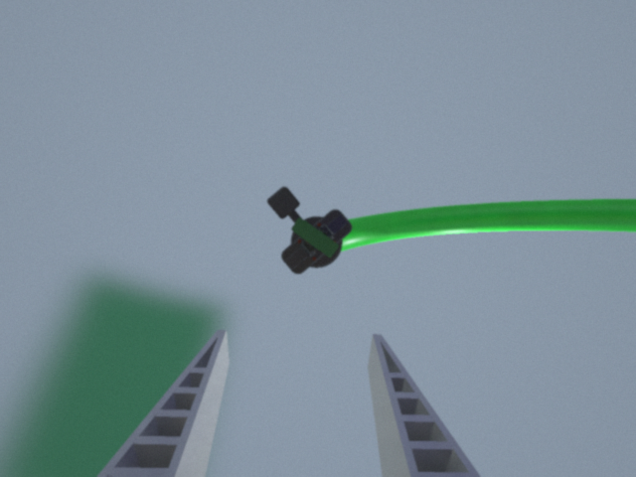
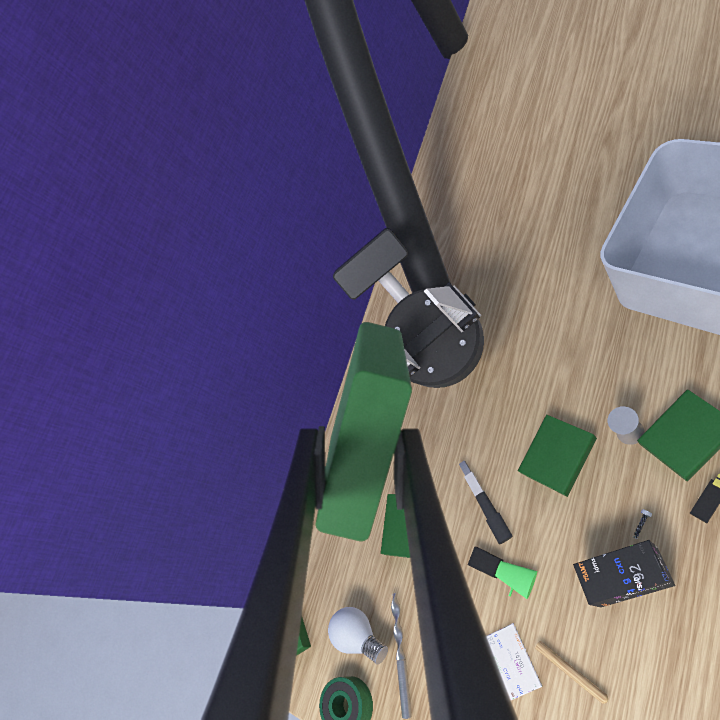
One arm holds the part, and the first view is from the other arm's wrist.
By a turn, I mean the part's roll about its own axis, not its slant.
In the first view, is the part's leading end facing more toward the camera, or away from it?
Toward
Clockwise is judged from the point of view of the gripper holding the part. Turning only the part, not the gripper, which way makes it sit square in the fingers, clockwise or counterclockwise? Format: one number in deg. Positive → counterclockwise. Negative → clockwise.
14
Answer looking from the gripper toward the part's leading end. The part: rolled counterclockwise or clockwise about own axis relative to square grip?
Clockwise
